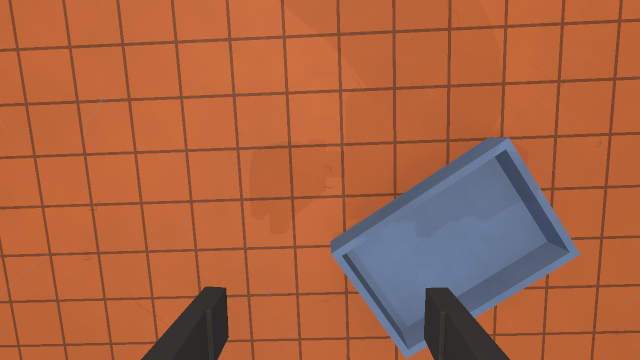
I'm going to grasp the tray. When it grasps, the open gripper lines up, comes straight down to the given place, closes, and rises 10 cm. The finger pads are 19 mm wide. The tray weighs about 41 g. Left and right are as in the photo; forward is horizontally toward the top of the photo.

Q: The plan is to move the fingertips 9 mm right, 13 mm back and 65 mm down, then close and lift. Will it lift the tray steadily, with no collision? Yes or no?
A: Yes
